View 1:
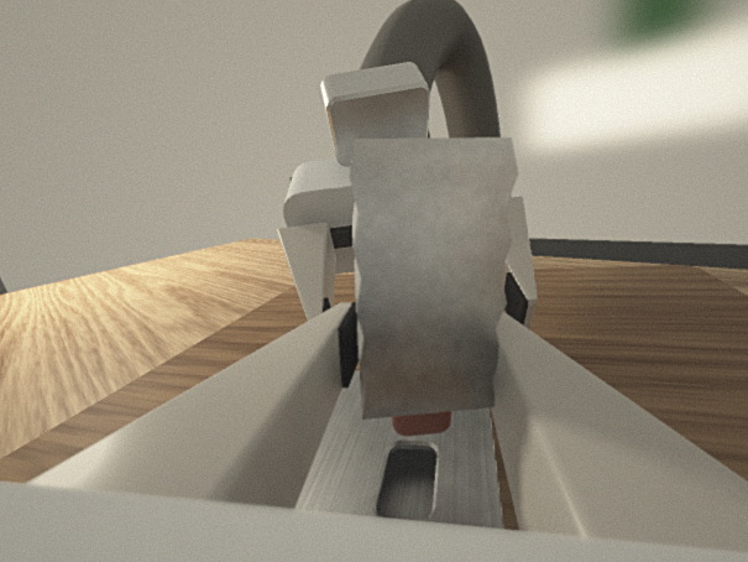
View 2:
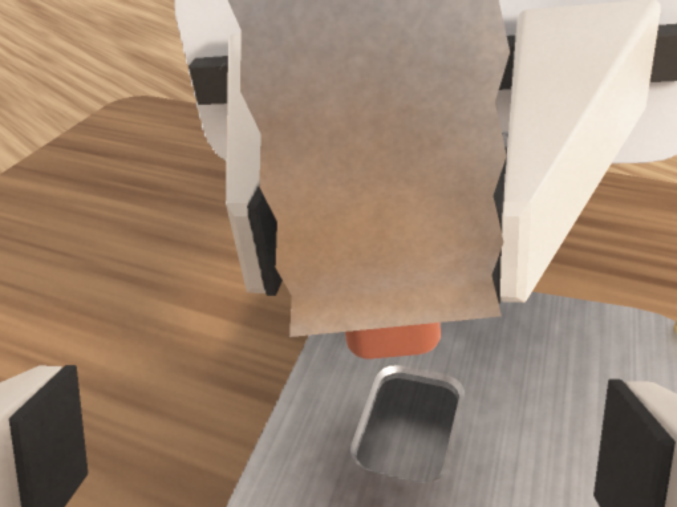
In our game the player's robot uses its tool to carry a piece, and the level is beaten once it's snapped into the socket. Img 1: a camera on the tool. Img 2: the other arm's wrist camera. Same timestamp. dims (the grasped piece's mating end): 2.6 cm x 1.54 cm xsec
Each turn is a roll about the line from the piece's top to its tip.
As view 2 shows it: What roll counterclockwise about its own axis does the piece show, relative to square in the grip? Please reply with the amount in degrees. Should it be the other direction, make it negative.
13

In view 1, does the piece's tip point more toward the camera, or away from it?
away

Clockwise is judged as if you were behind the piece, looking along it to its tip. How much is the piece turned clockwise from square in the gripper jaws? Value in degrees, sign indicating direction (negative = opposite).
-13

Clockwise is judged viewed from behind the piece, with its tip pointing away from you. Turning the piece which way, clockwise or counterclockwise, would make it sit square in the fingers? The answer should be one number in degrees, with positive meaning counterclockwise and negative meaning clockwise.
-13
